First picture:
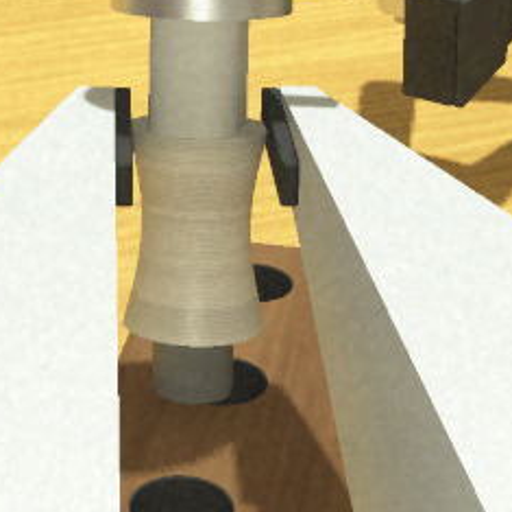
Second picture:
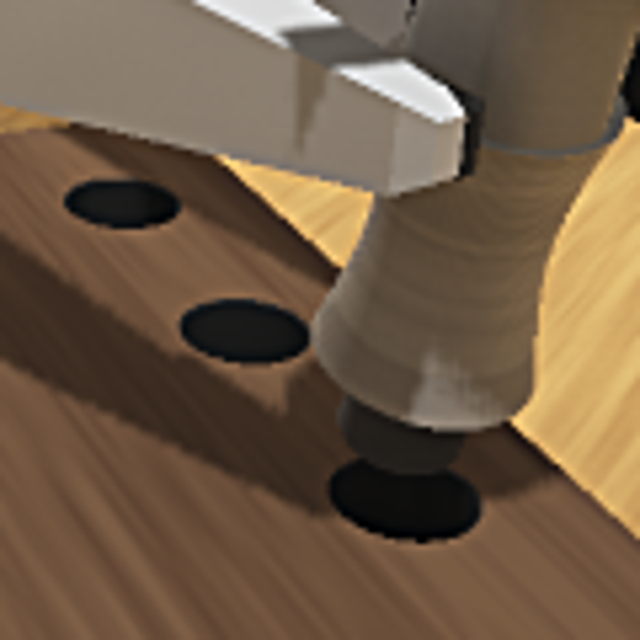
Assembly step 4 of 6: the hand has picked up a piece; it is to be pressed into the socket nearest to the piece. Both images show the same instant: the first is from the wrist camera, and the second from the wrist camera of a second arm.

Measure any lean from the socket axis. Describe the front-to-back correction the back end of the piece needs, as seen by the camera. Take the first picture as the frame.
Leaning toward the camera
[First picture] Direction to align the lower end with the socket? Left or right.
right
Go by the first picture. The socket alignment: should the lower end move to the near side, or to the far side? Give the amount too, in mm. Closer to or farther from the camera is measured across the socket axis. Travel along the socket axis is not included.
far side, 4 mm
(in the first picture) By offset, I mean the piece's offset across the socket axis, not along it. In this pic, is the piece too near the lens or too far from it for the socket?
Too near
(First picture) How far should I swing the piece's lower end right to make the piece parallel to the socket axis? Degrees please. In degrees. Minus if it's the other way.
+0.3
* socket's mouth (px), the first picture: [221, 380]
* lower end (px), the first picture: [192, 389]
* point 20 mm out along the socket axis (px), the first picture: [224, 207]
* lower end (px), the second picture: [399, 434]
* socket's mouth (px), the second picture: [404, 497]
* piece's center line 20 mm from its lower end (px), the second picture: [471, 192]
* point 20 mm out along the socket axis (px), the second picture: [439, 221]
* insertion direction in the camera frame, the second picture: [-0.03, 0.92, 0.39]
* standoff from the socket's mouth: 1 mm
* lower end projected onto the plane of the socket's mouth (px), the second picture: [397, 451]
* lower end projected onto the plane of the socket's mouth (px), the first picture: [191, 401]
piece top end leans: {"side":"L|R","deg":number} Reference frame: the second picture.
{"side":"R","deg":7.3}
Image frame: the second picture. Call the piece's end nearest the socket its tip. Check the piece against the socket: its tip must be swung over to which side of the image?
Right
